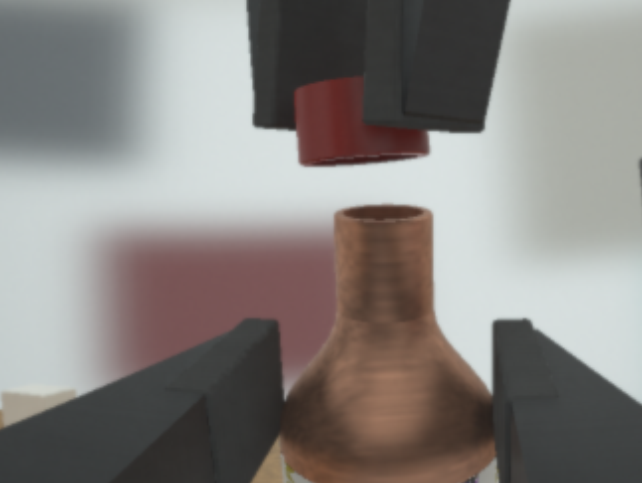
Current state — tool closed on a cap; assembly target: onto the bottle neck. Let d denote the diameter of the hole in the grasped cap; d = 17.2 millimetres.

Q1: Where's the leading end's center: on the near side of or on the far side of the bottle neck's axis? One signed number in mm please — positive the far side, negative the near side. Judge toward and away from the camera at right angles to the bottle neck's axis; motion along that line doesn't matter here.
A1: -2
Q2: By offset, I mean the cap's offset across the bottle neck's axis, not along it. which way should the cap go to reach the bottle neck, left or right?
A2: right
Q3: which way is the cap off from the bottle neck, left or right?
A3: left
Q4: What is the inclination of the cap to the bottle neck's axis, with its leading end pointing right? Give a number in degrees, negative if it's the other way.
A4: 4
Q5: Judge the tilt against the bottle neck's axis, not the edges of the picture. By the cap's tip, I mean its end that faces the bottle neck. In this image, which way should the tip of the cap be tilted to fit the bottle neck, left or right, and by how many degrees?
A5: Left, 4 degrees
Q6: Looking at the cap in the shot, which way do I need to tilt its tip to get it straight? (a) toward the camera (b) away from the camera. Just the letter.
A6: b
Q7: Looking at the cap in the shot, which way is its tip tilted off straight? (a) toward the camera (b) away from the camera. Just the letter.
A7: a
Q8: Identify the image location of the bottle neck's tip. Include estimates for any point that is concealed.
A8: (383, 212)
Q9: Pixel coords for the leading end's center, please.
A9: (364, 160)
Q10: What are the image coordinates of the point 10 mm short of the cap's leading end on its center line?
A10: (359, 98)
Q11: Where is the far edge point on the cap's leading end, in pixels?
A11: (366, 164)
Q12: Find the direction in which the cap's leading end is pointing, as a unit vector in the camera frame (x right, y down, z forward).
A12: [0.09, 0.99, -0.11]
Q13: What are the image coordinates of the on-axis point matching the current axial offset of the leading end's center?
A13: (382, 158)
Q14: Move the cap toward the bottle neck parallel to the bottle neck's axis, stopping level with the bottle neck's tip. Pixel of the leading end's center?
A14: (365, 215)
